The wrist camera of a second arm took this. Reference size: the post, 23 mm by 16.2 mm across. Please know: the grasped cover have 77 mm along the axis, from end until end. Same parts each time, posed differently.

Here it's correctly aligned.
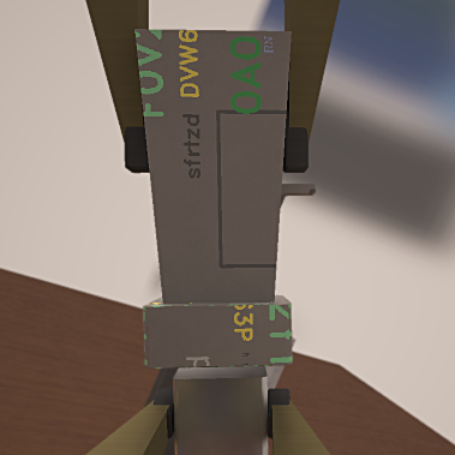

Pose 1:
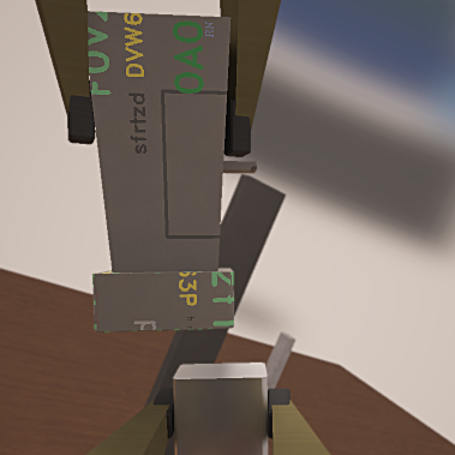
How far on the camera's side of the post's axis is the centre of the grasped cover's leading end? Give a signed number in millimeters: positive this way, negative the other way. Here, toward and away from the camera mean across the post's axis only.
-10.4
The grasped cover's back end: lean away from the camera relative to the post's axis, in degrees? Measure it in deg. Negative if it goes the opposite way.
-1
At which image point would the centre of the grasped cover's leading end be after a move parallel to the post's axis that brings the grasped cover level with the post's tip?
(170, 363)

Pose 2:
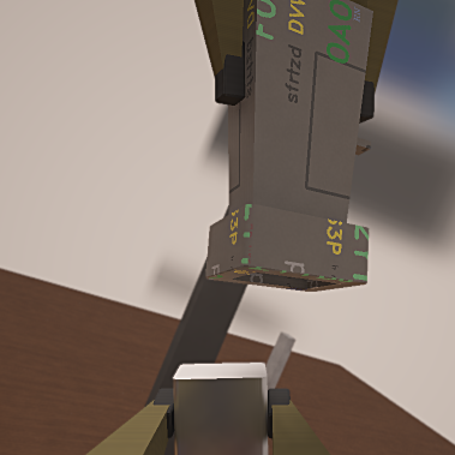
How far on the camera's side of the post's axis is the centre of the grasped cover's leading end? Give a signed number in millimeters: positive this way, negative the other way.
-1.0
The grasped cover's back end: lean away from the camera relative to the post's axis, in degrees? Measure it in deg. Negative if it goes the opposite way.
11
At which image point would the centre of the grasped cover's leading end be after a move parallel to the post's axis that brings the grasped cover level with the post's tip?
(284, 368)

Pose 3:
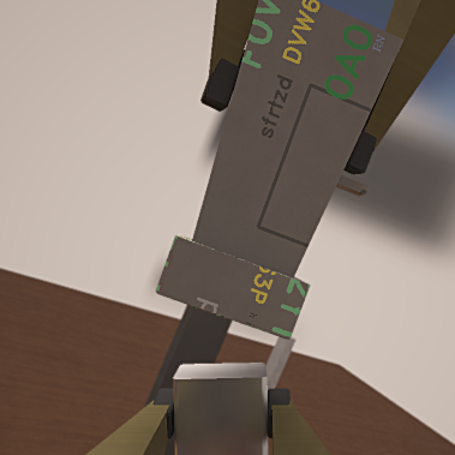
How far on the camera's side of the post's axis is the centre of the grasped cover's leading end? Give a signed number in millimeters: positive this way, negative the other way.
-3.6
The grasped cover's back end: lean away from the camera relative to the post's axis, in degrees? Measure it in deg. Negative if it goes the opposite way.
-2
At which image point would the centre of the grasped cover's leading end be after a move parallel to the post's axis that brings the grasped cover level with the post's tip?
(224, 367)

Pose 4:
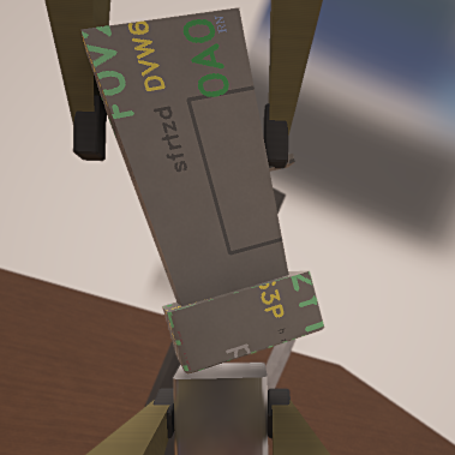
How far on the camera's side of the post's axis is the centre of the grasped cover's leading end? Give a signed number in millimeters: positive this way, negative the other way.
2.1
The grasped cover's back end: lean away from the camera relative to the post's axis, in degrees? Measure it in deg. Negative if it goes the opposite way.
0
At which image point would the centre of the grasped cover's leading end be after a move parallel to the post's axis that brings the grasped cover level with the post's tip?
(246, 371)

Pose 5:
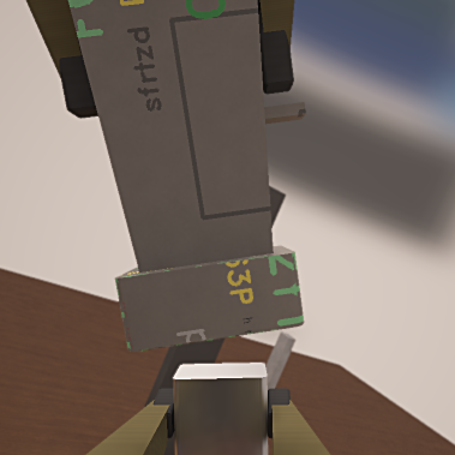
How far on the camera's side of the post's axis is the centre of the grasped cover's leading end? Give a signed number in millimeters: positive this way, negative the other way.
18.5
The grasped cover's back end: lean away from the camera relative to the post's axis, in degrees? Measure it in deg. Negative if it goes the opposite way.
-4
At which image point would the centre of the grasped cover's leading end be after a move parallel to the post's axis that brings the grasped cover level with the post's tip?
(219, 390)
